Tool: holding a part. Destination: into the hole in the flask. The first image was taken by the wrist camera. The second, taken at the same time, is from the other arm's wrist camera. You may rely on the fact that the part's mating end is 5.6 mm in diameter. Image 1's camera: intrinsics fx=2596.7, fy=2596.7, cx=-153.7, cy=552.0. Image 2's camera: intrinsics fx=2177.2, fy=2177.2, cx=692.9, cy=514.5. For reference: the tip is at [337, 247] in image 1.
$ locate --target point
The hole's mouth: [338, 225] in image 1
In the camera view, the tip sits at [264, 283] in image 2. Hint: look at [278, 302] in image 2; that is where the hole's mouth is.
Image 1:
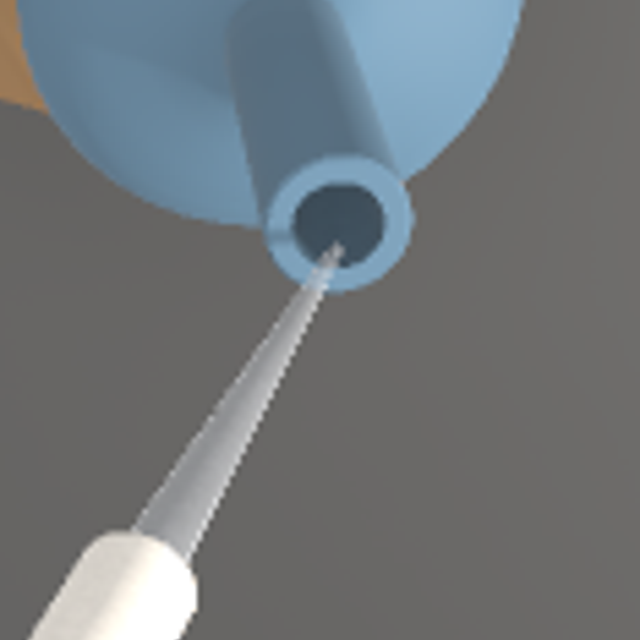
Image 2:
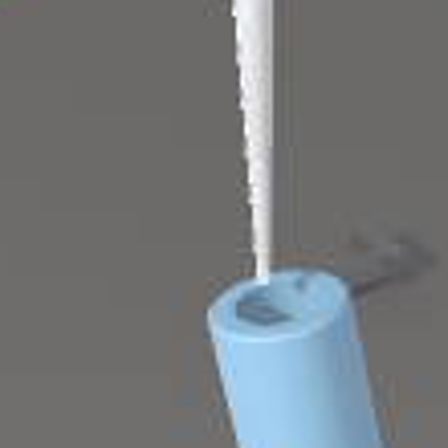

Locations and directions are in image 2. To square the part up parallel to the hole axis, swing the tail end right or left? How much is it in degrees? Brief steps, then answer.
Tip at [264, 283]
20 mm back along its center line: [254, 71]
If it were straight, that would be at [220, 90]
The difference has a component of 38.0 px right
At about 10.94 px/mm, that's 38.0 / 10.94 = 3.5 mm
Its tail end leans asin(3.5 / 20) = 10° that way, so its tip points left
=> Left, 10 degrees

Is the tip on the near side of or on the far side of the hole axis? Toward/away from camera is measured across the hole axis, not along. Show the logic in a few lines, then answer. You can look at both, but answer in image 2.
Image 2: tip at [264, 283], hole at [278, 302]
Image 1: tip at [337, 247], hole at [338, 225]
Let g be the gap along the axis, d the offset away from image 2's camera, and s the offset to the right in image 2
s ≈ -0.9 mm
In image 2 it looks 2.0 mm out along the axis: 0.89 g + 0.46 d = 2.0
In image 1 it looks -0.6 mm across the axis (right is positive): -0.88 d - 0.48 s = -0.6
Solving: g = 1.6 mm, d = 1.2 mm
=> Far side

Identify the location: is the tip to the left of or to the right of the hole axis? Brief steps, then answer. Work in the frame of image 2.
Tip at [264, 283], hole at [278, 302]
Gap along the axis ≈ 1.6 mm
Pushed straight in, it lands at [267, 298]
Its miss has a component of 9.9 px left
Scale that way ≈ 10.52 px/mm
Offset = 9.9 / 10.52 = 0.9 mm
=> Left

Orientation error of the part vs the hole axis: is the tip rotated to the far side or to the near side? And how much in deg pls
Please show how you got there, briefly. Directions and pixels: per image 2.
If it were straight, the part would be seen about 63° from end-on
It's seen about 85° from end-on
Its tail end leans 85 - 63 = 22° to the far side, so its tip points to the near side
=> Near side, 22 degrees

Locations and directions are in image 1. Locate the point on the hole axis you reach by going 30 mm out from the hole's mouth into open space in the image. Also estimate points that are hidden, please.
[377, 358]

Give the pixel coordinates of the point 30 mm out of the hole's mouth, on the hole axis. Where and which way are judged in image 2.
[212, 5]

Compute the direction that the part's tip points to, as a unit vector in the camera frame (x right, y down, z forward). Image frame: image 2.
[0.01, 0.98, 0.19]

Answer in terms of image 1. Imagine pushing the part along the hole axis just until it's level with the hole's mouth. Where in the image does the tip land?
[335, 241]
